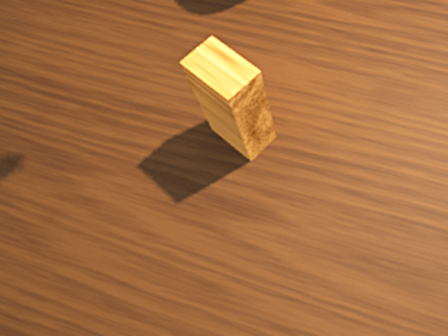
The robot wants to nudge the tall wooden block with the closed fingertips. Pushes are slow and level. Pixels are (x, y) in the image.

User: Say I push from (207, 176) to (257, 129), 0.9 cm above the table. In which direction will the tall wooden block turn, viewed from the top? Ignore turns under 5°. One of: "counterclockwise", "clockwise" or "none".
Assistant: counterclockwise
